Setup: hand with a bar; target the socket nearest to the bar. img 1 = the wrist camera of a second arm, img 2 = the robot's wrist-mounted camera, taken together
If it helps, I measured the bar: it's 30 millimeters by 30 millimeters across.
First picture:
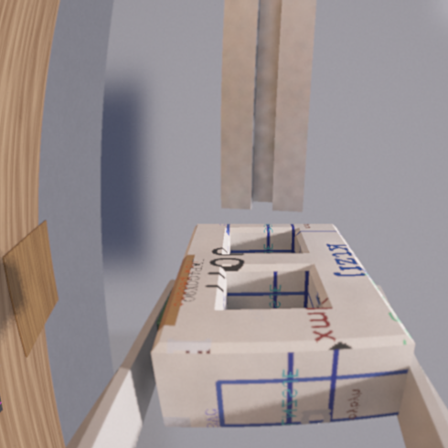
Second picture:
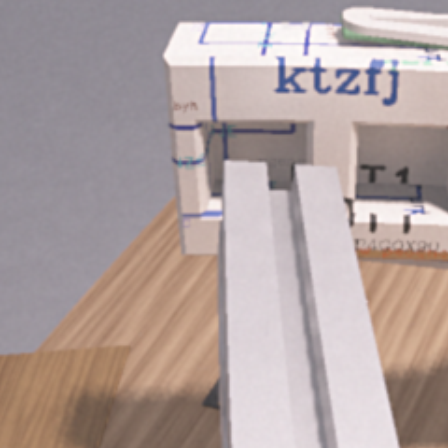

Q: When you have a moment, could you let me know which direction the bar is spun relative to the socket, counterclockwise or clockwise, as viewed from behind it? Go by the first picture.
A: Clockwise

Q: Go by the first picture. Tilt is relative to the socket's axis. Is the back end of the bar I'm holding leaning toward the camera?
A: Yes.

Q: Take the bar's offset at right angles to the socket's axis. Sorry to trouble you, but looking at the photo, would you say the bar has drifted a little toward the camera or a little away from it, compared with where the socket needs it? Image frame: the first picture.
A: toward

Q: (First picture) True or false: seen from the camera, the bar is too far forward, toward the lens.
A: True
